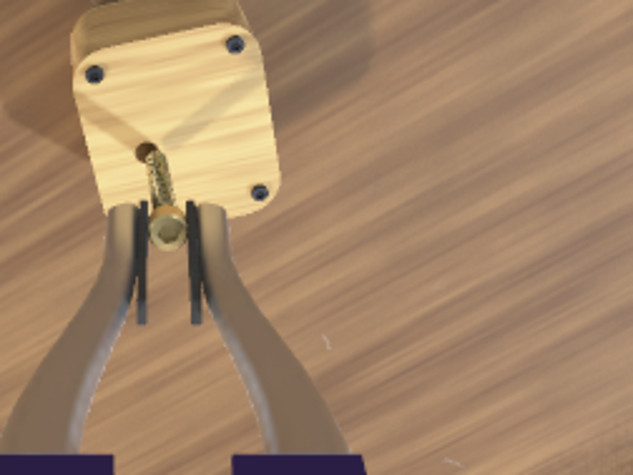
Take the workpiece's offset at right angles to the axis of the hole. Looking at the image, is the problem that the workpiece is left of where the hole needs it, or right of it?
It's right of it.
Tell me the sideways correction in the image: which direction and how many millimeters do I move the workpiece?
Left, 2 mm
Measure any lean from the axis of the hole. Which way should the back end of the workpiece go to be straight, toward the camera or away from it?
Away from the camera, by 7.8°.
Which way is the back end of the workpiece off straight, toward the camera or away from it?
Toward the camera, by 7.8°.
